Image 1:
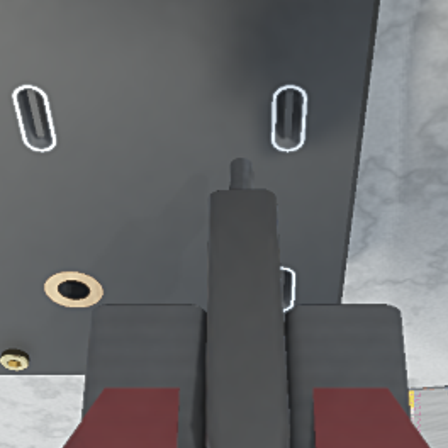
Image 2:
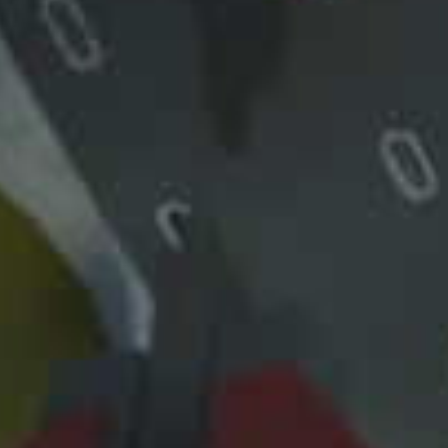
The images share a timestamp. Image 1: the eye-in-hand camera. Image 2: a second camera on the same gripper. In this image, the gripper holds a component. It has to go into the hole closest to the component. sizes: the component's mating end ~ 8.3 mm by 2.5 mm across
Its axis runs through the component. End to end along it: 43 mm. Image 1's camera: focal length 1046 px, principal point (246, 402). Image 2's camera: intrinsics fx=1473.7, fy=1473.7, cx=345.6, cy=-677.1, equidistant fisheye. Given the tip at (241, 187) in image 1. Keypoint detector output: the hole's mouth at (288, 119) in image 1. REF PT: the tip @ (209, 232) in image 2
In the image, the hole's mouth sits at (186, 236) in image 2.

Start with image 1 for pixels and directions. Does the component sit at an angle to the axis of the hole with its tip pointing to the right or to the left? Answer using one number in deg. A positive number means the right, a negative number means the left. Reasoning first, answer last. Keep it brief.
Tip at (241, 187)
30 mm back along its center line: (246, 401)
If it were straight, that would be at (240, 429)
The difference has a component of 7.3 px to the right
At about 11.03 px/mm, that's 7.3 / 11.03 = 0.7 mm
Its rear end leans asin(0.7 / 30) = 1° that way, so its tip points to the left
So: -1
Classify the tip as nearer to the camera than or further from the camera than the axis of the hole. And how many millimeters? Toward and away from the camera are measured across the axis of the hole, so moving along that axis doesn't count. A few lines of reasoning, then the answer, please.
Image 1: tip at (241, 187), hole at (288, 119)
Image 2: tip at (209, 232), hole at (186, 236)
Let g be the gap along the axis, d the offset away from image 1's camera, and s the offset to the right in image 1
s ≈ -5.2 mm
In image 1 it looks 6.9 mm out along the axis: 0.69 g + 0.73 d + 0.02 s = 6.9
In image 2 it looks -0.9 mm out along the axis: 0.59 g - 0.67 d + 0.46 s = -0.9
Solving: g = 6.5 mm, d = 3.5 mm
So: further, 3.5 mm
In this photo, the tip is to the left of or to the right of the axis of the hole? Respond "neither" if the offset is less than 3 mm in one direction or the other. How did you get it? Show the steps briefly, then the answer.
Tip at (241, 187), hole at (288, 119)
Gap along the axis ≈ 6.5 mm
Pushed straight in, it lands at (241, 144)
Its miss has a component of 47.7 px to the left
Scale that way ≈ 9.16 px/mm
Offset = 47.7 / 9.16 = 5.2 mm
So: left
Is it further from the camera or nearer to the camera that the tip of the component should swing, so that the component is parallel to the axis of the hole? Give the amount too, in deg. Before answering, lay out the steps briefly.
If it were straight, the component would be seen about 47° from end-on
It's seen about 38° from end-on
Its rear end leans 47 - 38 = 9° nearer to the camera, so its tip points further from the camera
So: nearer, 9 degrees
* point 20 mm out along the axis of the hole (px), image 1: (293, 264)
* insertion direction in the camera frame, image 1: [0.00, -0.85, 0.52]
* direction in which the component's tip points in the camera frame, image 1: [-0.02, -0.76, 0.64]
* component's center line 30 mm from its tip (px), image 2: (199, 435)
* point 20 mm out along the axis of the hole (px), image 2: (168, 340)
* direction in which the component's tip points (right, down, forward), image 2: [-0.04, -0.14, 0.99]
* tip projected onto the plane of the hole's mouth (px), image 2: (214, 200)
